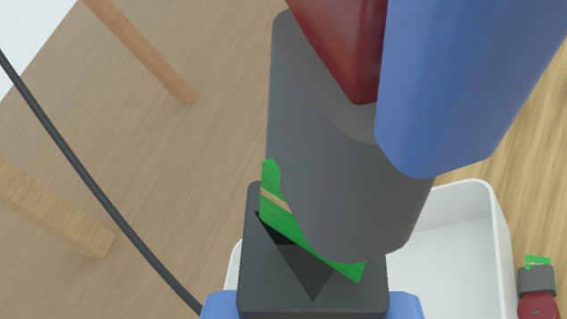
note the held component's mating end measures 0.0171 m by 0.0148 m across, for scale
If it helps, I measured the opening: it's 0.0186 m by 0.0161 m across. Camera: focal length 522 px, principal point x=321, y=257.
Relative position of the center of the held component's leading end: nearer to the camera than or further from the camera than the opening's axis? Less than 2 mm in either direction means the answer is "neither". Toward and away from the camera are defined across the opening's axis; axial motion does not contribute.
neither
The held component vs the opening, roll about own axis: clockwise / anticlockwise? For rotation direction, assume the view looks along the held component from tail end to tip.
anticlockwise
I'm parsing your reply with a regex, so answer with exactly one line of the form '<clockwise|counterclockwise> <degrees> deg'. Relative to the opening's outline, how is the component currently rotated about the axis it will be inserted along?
counterclockwise 25 deg
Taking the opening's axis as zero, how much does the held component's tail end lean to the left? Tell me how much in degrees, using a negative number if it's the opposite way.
-6
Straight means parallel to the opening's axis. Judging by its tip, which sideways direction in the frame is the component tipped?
Left
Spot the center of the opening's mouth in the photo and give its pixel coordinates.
x=313, y=239
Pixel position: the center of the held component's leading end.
x=327, y=230
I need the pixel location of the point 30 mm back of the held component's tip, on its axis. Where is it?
x=369, y=41
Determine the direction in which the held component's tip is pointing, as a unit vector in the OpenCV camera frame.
[-0.13, 0.57, 0.81]
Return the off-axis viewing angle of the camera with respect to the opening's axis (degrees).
37°
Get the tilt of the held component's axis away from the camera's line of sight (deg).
39°
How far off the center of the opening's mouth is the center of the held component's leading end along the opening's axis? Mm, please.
2.6 mm
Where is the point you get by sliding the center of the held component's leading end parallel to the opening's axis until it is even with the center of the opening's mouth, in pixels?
x=326, y=241
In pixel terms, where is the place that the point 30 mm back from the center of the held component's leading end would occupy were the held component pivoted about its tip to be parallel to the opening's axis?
x=335, y=40
